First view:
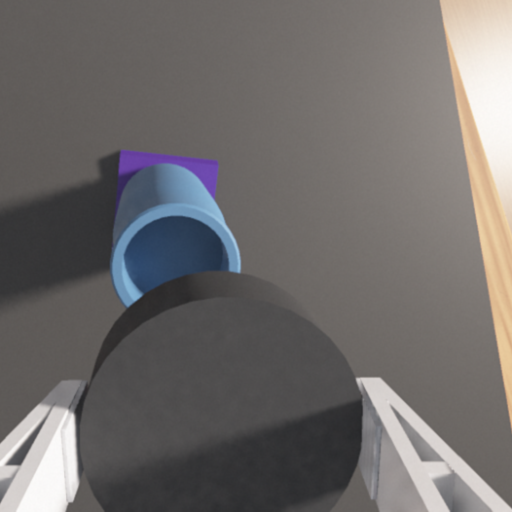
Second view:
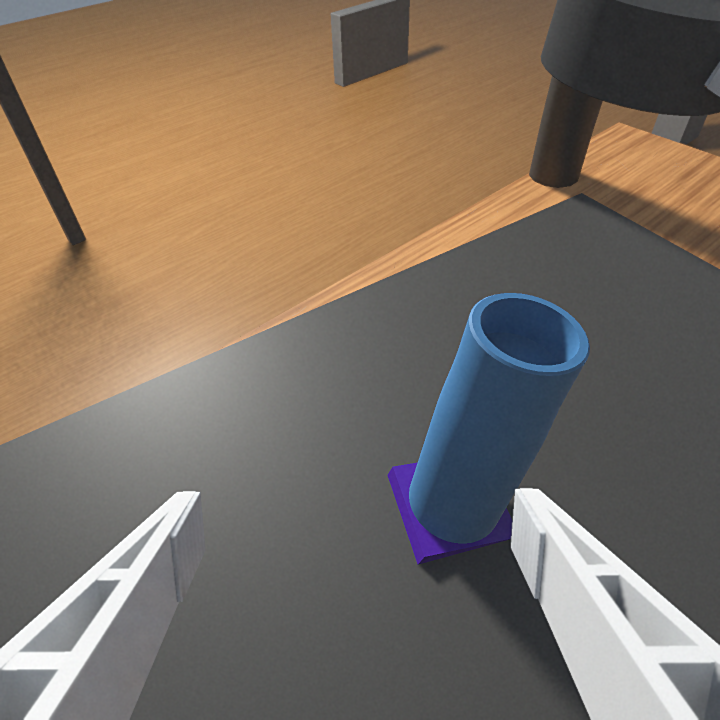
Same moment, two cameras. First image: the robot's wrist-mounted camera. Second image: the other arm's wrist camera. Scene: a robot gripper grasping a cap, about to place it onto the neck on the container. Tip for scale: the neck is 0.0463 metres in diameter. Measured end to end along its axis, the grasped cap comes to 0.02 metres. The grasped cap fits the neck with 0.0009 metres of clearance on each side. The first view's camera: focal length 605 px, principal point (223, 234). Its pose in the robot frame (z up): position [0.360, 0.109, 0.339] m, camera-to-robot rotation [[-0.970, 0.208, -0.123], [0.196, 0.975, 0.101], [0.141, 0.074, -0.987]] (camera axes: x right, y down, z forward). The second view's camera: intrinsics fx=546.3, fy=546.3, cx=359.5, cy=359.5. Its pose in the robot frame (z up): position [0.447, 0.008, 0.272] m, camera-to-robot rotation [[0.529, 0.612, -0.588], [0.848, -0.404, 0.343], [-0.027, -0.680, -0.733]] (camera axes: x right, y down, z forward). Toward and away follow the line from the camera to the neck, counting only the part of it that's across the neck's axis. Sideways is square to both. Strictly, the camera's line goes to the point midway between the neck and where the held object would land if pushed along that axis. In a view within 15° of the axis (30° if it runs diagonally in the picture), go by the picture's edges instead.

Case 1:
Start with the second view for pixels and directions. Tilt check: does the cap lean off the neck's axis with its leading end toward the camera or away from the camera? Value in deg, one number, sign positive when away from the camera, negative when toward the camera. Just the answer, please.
+3

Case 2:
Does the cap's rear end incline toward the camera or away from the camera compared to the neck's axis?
Toward

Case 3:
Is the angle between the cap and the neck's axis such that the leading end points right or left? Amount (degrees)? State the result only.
Right, 1 degree

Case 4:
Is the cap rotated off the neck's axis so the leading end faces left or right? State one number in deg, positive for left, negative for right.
-1

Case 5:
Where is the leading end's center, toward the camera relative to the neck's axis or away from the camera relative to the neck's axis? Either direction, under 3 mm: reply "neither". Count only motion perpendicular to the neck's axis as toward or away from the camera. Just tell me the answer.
Away

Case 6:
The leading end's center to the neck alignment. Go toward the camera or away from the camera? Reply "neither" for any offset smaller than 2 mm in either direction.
Toward
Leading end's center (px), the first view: (215, 388)
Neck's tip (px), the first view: (176, 268)
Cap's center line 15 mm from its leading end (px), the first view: (222, 422)
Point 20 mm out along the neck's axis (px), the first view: (179, 284)
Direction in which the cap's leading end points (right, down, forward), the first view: [-0.10, -0.17, 0.98]
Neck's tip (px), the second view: (529, 329)
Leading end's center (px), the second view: (635, 74)
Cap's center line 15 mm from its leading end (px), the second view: (662, 11)
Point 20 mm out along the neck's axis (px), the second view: (548, 287)
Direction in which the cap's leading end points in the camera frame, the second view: [-0.08, 0.68, 0.73]
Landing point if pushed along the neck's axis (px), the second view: (528, 322)
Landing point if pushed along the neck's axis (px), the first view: (187, 273)

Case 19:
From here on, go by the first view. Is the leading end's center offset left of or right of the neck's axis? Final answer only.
Right

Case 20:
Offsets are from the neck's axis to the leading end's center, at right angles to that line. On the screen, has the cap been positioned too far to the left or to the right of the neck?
It has been positioned too far to the right.
